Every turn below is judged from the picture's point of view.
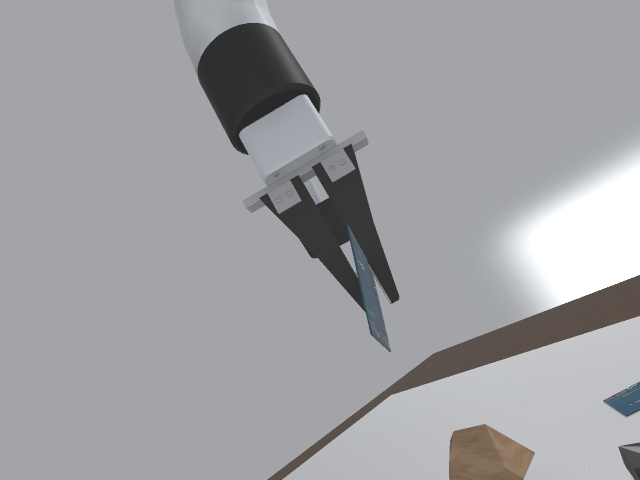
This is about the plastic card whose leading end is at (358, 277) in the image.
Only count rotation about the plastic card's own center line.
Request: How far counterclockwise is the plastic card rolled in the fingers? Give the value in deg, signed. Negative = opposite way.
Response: -17
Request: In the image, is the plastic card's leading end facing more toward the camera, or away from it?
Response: Toward
